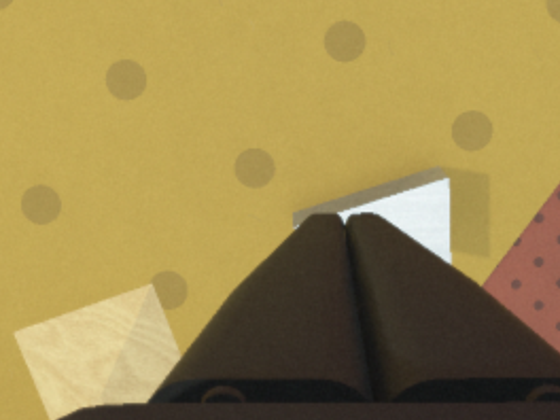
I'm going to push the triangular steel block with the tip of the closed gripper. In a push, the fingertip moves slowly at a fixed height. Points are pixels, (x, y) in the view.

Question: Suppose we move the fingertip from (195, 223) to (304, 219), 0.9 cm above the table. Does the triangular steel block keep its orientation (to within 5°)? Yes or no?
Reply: Yes
